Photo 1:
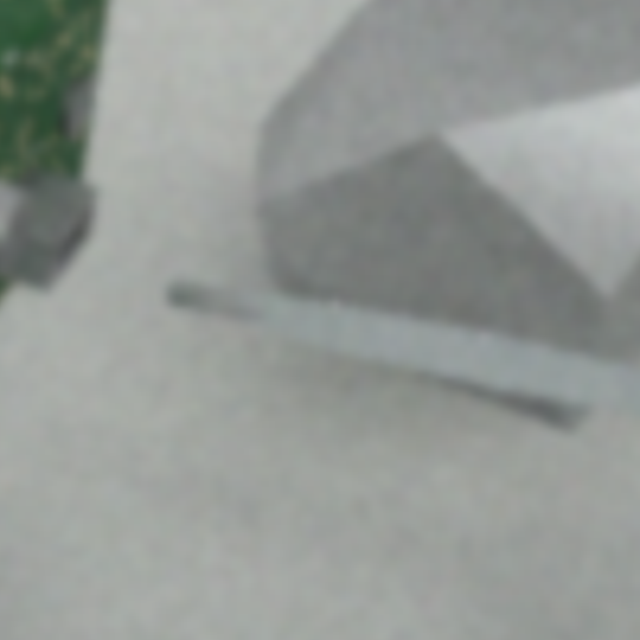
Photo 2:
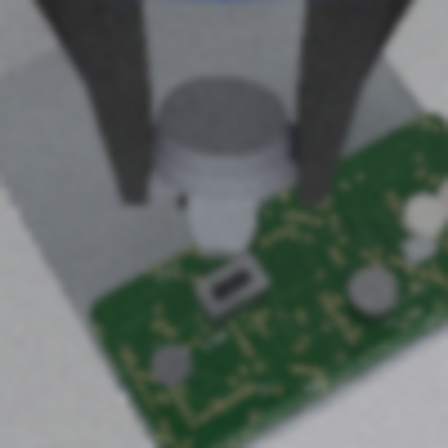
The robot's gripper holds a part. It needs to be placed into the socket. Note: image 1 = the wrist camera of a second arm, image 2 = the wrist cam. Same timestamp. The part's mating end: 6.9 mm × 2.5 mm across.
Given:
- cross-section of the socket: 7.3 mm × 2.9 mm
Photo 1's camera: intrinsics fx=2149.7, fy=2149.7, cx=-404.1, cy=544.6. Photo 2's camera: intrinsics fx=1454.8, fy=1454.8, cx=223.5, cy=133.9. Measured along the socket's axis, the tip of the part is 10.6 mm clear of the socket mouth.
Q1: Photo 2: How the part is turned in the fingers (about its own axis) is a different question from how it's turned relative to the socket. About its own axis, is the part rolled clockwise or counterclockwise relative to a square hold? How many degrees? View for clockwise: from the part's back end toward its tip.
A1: Clockwise, 3°
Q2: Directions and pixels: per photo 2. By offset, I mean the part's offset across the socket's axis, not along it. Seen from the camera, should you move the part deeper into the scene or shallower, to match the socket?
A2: Shallower
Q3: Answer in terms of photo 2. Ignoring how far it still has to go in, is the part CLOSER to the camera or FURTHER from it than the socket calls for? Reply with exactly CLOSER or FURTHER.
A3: FURTHER
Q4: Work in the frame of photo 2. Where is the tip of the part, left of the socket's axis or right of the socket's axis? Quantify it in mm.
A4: Left, 0.8 mm
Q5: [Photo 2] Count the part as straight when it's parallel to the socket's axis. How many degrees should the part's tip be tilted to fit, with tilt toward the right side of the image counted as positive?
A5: 2°
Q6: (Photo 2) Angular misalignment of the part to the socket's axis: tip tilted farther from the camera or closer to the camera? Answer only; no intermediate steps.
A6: Farther
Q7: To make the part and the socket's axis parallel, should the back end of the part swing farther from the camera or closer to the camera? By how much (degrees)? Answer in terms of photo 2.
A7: Farther, 6°
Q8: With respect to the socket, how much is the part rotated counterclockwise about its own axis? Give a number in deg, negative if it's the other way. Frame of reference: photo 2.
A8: -34
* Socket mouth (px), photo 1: (73, 240)
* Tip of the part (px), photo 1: (176, 291)
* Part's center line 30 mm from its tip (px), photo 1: (510, 364)
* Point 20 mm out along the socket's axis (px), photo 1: (278, 304)
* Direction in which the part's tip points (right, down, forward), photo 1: [-0.85, -0.27, 0.46]
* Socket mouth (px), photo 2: (231, 284)
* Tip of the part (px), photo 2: (223, 251)
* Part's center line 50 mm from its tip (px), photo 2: (222, 148)
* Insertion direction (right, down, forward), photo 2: [0.04, 0.41, 0.91]
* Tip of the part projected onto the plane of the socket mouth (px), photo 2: (225, 273)
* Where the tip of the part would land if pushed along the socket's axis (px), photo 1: (70, 257)
